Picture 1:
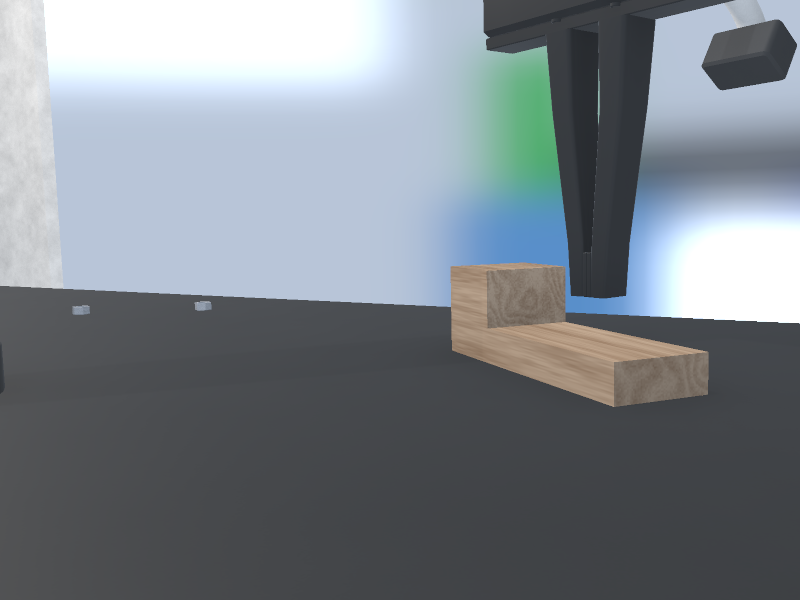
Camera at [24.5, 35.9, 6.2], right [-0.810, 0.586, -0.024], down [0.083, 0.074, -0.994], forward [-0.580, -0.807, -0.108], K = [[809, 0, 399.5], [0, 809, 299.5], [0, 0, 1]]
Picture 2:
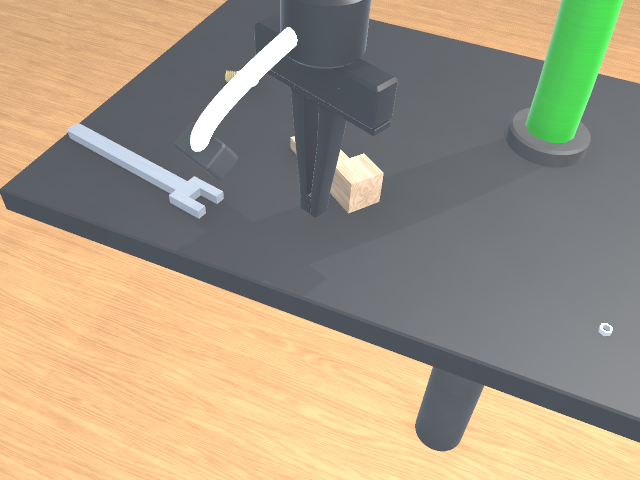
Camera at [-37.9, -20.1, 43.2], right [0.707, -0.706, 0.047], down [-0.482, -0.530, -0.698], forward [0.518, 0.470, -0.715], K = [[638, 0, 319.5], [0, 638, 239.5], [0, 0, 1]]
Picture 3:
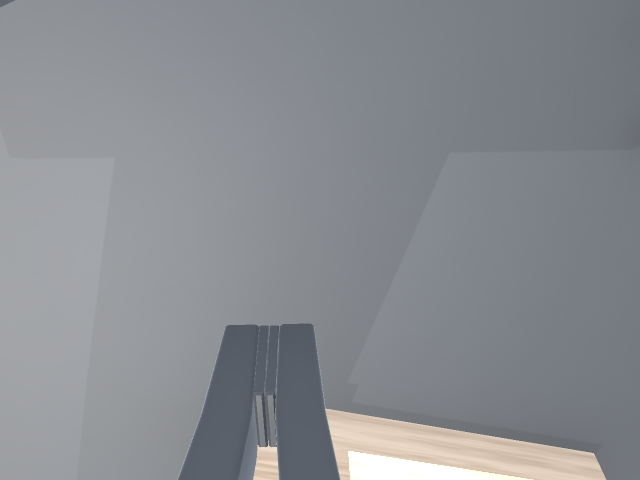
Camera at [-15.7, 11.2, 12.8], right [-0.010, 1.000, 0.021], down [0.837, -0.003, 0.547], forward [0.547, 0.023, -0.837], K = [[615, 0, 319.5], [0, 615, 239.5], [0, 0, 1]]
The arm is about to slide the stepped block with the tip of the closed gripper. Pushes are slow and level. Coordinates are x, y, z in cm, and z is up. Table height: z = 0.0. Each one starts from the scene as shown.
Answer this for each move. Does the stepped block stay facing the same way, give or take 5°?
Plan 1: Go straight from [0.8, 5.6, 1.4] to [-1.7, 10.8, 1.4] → No
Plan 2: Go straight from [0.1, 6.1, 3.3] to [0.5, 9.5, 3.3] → Yes
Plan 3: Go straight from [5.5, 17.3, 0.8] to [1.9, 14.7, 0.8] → No
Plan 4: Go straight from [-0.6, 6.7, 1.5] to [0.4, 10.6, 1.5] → Yes
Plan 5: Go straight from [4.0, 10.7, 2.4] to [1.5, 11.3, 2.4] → No
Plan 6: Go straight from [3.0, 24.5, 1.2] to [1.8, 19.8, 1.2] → Yes
